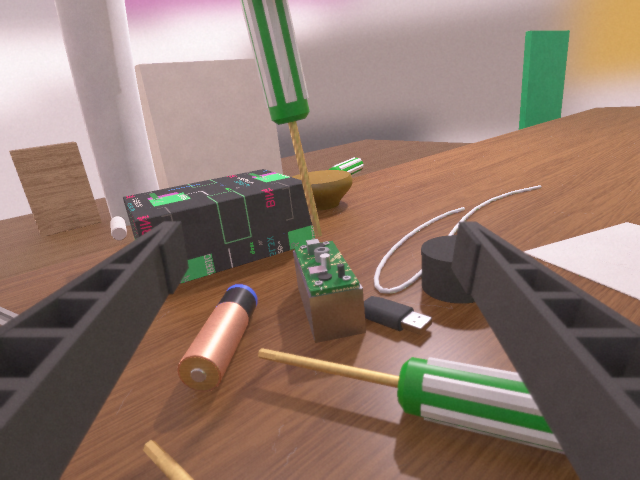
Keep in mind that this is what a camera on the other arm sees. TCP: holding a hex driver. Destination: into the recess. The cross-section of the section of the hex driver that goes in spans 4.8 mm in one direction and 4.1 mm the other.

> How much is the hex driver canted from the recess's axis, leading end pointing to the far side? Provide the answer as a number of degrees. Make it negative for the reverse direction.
-2
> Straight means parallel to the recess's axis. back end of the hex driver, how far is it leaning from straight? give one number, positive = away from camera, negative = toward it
+2°
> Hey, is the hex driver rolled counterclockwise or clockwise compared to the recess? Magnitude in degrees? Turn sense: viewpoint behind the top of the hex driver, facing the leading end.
Unclear from this view: somewhere between 13° clockwise and 47° counterclockwise. I'd look again from closer, or from another side.
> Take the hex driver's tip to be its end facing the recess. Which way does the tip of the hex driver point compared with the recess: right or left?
Right
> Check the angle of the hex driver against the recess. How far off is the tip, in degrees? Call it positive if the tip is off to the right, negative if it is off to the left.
+6°
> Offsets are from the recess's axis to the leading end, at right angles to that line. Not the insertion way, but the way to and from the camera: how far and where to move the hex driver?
7.5 mm closer to the camera
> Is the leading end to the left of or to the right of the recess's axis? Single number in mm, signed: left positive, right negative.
+0.9
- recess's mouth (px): (321,249)
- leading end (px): (318,236)
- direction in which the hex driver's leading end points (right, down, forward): [0.22, 0.92, 0.32]
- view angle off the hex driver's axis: 72°
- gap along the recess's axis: 6.1 mm
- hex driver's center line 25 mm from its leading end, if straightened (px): (314,196)
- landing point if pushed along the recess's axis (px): (319,245)
